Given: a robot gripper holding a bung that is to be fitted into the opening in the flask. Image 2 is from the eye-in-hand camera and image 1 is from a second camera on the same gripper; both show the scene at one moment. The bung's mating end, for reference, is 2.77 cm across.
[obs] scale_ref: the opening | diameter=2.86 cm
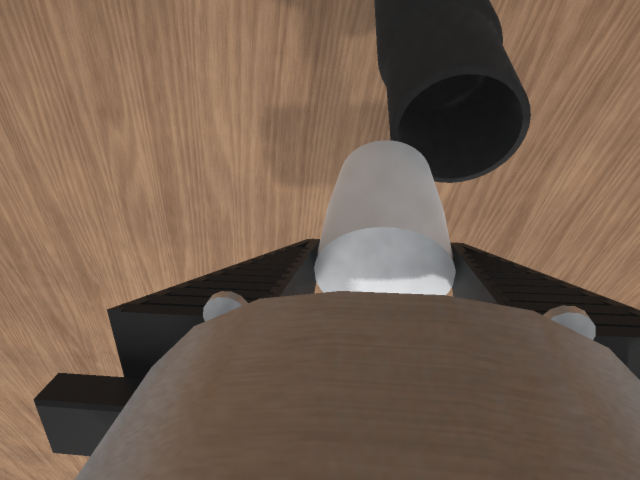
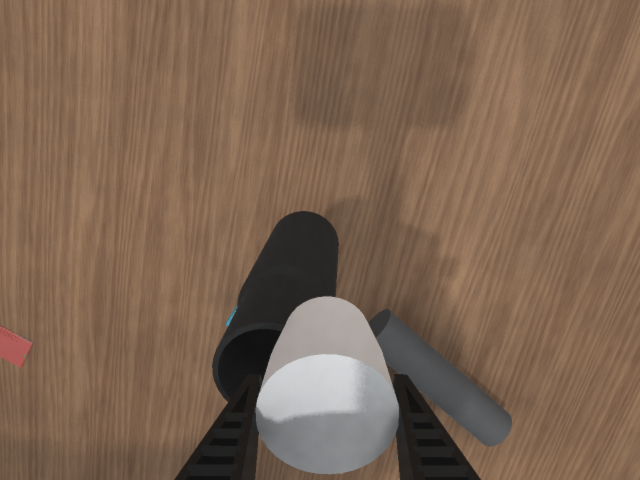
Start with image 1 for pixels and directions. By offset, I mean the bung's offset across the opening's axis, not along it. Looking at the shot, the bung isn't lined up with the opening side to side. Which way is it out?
Left
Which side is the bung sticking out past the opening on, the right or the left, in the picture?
left
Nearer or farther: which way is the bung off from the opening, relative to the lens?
Farther
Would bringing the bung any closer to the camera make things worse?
No
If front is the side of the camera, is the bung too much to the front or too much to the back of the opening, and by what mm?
Too much to the back, 9.5 mm.
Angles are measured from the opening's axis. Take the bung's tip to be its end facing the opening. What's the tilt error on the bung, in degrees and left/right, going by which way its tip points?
2° right
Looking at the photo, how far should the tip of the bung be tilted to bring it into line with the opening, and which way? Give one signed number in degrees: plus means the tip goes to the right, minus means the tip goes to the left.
-2°
